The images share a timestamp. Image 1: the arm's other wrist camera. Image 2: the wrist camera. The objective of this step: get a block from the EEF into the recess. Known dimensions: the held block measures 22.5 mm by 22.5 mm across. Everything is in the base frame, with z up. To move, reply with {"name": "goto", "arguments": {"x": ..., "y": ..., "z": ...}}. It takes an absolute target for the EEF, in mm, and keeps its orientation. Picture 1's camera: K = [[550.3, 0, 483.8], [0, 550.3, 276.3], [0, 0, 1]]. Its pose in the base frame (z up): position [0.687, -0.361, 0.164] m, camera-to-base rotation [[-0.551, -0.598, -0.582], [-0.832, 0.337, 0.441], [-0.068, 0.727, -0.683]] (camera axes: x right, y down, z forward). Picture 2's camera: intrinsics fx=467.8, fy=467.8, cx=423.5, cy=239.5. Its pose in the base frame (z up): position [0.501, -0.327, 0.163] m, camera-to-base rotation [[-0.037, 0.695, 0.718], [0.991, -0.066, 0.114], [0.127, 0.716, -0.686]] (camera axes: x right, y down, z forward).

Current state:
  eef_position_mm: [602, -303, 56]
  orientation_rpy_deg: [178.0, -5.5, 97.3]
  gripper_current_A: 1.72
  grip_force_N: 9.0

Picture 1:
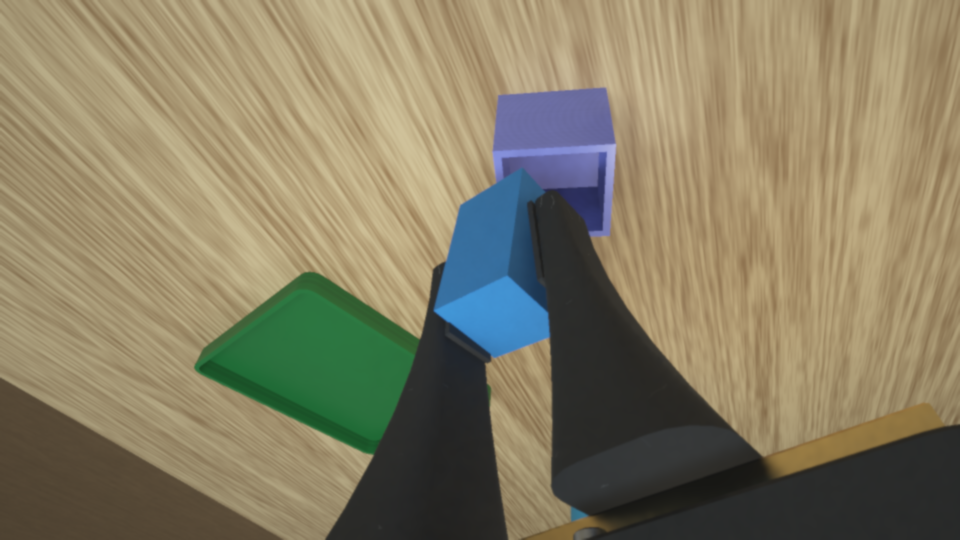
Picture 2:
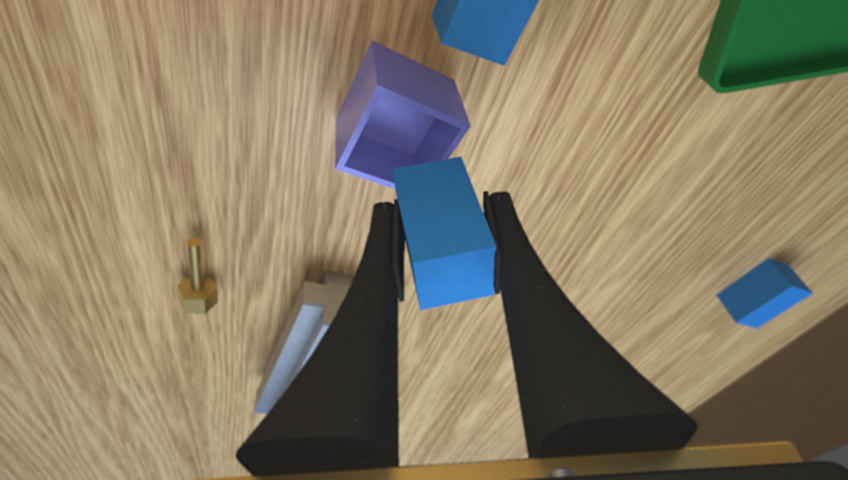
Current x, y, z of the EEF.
[602, -303, 56]

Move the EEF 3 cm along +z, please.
{"name": "goto", "arguments": {"x": 602, "y": -303, "z": 86}}

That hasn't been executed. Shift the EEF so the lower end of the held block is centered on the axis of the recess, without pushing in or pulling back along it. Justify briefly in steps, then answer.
Now at [602, -303, 56]
Move by [-9, -8, 0]
x: 602 - 9 = 593
y: -303 - 8 = -311
z: 56 + 0 = 56
Final answer: {"name": "goto", "arguments": {"x": 593, "y": -311, "z": 56}}
